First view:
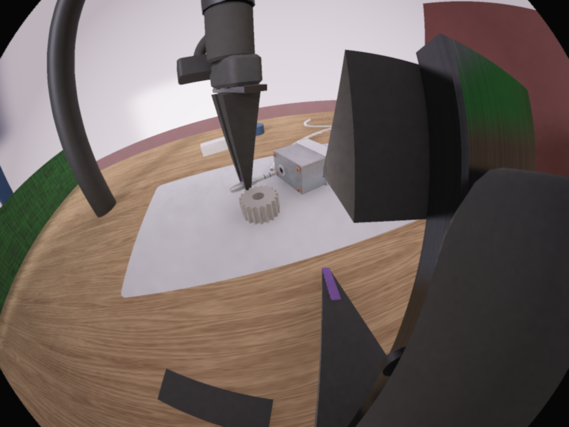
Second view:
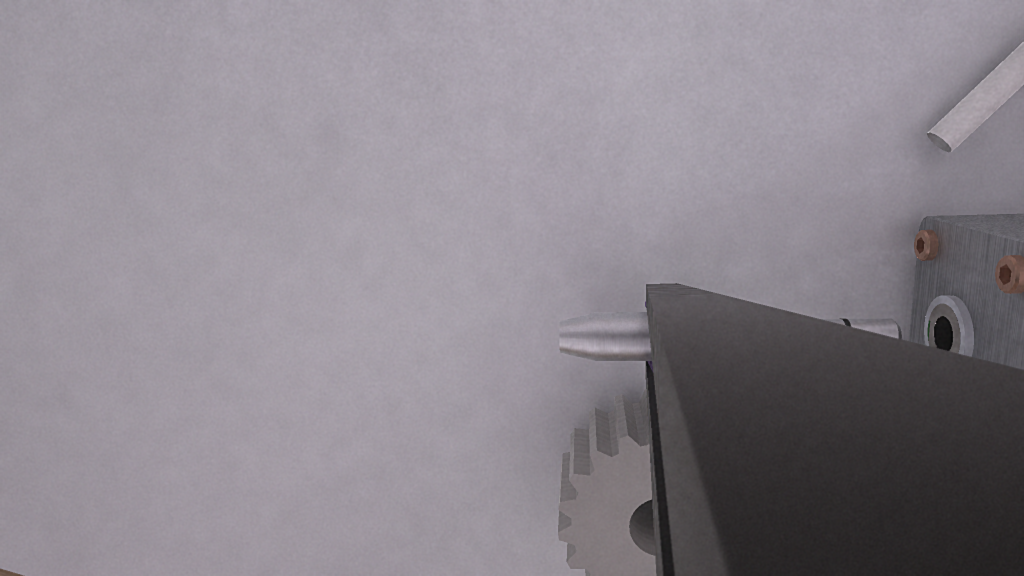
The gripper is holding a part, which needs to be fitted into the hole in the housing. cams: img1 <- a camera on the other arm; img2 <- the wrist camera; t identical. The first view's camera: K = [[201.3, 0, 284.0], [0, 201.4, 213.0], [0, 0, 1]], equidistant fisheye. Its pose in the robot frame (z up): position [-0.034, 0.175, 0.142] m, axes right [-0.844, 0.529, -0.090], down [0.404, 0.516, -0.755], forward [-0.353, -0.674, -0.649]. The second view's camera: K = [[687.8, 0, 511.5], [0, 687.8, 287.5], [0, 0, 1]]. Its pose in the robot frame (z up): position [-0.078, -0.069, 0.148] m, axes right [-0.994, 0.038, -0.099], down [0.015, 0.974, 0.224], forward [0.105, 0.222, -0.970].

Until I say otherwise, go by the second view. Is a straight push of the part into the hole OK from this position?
Yes. It's lined up and straight, so slide it straight in.
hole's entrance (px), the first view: (281, 170)
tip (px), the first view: (275, 172)
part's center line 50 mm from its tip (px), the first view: (240, 186)
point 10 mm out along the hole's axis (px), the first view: (274, 172)
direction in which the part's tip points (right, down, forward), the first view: [0.85, -0.40, 0.35]
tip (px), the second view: (896, 335)
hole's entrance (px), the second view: (943, 334)
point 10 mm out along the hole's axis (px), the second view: (887, 335)
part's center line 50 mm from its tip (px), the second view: (626, 336)
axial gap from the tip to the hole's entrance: 0.83 cm
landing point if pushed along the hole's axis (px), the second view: (943, 334)
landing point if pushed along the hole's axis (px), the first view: (281, 170)
